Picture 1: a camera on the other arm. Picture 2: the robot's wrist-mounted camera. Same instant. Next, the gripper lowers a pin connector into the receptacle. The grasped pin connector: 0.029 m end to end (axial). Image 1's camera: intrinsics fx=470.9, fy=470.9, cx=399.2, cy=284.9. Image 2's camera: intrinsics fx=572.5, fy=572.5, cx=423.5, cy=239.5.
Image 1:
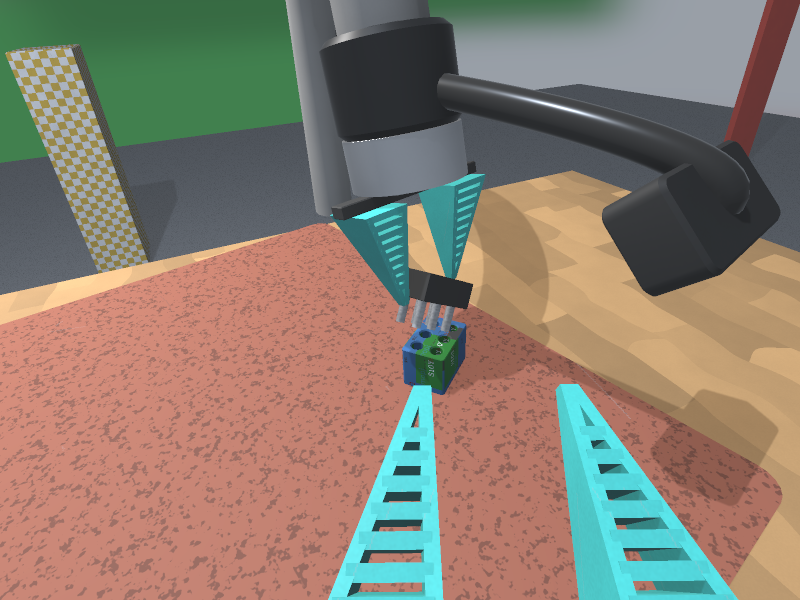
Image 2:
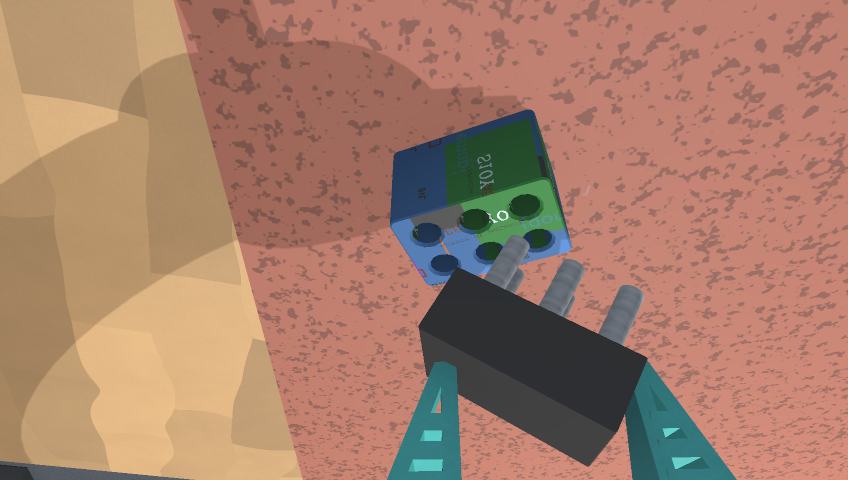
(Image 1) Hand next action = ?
Swing the pin connector's tail end 15 deg to the left and 30 deg nearer to the camera, pivoting on its leading end. Roll it 21 deg anticlockwise, as seen from its tail end. Shift the pin connector 7.0 mm to the right and 16.1 mm further from the camera. Then slide it straight in.
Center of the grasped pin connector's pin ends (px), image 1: (422, 326)
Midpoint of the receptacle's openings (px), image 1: (435, 336)
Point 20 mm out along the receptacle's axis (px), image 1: (435, 307)
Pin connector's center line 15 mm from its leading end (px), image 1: (429, 299)
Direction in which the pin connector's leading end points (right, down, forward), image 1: [-0.24, 0.97, 0.03]
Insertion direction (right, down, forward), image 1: [0.04, 0.86, 0.51]
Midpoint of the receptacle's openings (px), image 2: (482, 238)
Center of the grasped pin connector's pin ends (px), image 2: (569, 281)
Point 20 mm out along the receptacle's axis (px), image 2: (489, 305)
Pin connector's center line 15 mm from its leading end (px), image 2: (538, 339)
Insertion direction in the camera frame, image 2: [0.00, -0.73, 0.68]
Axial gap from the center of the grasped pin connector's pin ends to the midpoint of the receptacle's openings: 18.8 mm
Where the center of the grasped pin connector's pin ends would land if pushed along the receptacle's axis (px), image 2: (554, 218)
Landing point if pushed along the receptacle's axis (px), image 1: (423, 353)
